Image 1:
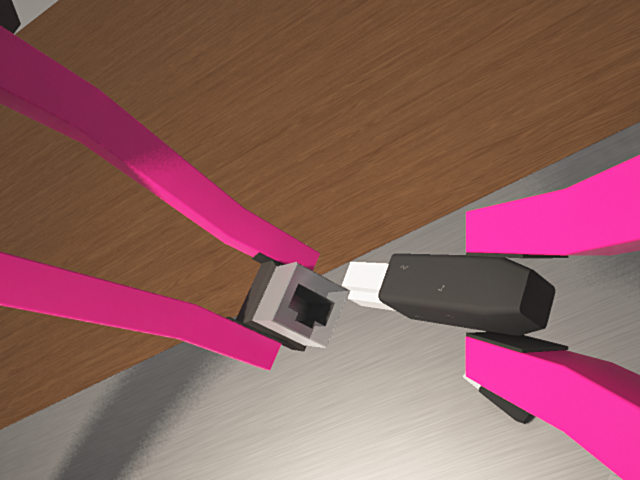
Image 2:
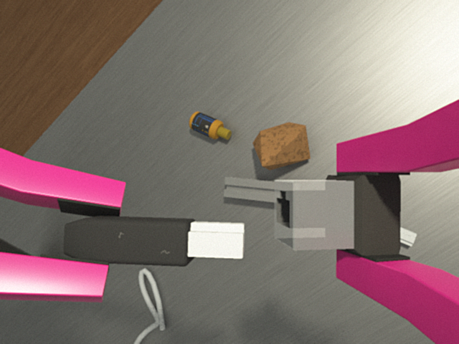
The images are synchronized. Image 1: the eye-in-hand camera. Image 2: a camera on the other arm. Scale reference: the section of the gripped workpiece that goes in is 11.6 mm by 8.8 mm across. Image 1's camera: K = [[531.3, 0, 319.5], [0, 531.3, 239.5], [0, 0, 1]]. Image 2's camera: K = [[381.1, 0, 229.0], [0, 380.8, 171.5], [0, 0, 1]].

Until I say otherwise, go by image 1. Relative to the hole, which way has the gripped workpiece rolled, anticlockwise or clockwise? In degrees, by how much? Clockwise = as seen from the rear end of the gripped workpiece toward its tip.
anticlockwise, 3°
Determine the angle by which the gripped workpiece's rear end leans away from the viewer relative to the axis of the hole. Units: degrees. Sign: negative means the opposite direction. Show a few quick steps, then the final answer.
Tip at (361, 282)
50 mm back along its center line: (536, 299)
If it were straight, that would be at (498, 266)
The difference has a component of 39.2 px away from the viewer
At about 4.09 px/mm, that's 39.2 / 4.09 = 9.6 mm
Its rear end leans asin(9.6 / 50) = 11° that way, so its tip points toward the viewer
Answer: 11
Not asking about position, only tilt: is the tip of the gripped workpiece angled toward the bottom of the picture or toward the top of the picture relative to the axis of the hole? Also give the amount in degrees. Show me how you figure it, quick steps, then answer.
Tip at (361, 282)
50 mm back along its center line: (536, 299)
If it were straight, that would be at (498, 266)
The difference has a component of 36.2 px toward the bottom of the picture
At about 5.5 px/mm, that's 36.2 / 5.5 = 6.6 mm
Its rear end leans asin(6.6 / 50) = 8° that way, so its tip points toward the top of the picture
Answer: up, 8°
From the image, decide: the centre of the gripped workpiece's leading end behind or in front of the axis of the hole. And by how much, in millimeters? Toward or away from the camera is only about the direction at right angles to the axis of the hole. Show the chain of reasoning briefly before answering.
Image 1: tip at (361, 282), hole at (312, 305)
Image 2: tip at (243, 243), hole at (282, 212)
Let g be the gap along the axis, d the offset away from image 1's camera, and s the offset downward in image 1
s ≈ -4.8 mm
In image 1 it looks 13.2 mm out along the axis: 0.41 g + 0.91 d + 0.04 s = 13.2
In image 2 it looks 11.2 mm out along the axis: 0.96 g + 0.27 d + 0.12 s = 11.2
Solving: g = 9.3 mm, d = 10.5 mm
Answer: behind, 10.5 mm
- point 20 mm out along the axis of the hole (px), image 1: (346, 303)
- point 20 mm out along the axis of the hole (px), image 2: (209, 213)
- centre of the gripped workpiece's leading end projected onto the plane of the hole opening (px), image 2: (275, 242)
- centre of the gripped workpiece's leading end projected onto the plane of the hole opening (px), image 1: (344, 284)
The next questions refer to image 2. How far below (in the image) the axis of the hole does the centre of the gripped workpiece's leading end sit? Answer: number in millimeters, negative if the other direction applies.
8.3
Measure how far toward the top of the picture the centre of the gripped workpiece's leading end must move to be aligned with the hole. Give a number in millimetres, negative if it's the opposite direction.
8.3
